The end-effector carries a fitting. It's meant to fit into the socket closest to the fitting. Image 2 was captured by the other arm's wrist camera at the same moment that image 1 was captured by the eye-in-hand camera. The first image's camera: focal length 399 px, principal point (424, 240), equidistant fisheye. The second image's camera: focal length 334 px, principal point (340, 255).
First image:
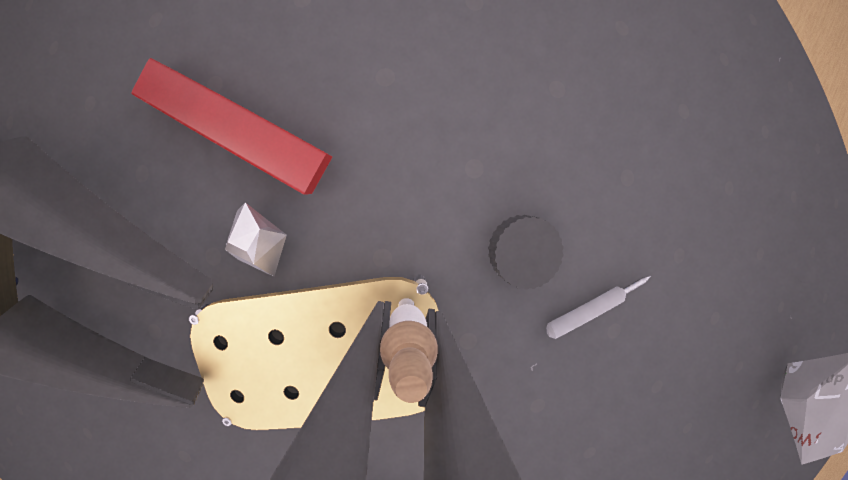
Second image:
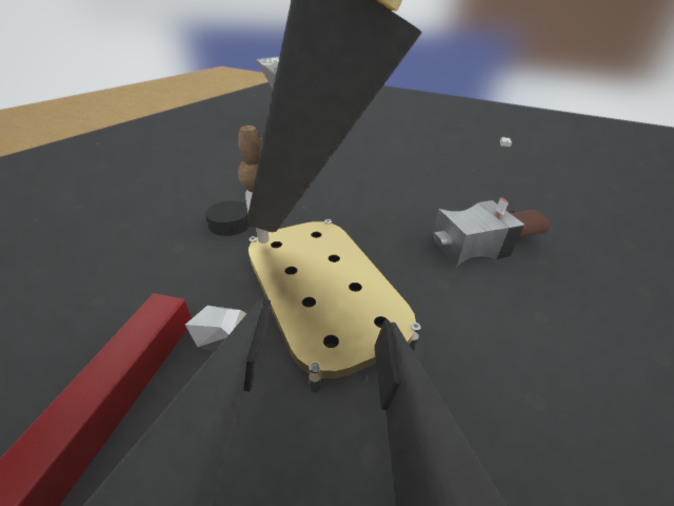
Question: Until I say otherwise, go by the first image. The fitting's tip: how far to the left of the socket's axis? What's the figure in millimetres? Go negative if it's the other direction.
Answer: -2.5
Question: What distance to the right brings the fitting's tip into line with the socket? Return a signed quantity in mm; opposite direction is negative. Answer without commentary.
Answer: -2.5
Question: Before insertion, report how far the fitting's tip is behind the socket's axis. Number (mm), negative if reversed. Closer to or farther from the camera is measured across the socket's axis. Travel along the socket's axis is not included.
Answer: -6.7
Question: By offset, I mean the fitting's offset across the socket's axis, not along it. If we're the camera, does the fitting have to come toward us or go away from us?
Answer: away from us
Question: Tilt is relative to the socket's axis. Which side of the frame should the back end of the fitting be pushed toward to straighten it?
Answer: Right
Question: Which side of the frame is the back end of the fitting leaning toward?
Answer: Left
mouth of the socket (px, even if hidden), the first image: (401, 320)
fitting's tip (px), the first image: (406, 306)
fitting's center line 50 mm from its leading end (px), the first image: (409, 361)
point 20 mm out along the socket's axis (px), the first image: (403, 339)
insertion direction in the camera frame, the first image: [-0.09, -0.13, 0.99]
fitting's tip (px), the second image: (263, 240)
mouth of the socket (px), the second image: (276, 244)
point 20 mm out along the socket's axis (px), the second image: (273, 215)
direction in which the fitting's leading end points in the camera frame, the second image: [-0.04, 0.77, 0.64]
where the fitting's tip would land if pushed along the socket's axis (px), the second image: (264, 244)
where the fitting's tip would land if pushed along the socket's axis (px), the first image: (406, 303)
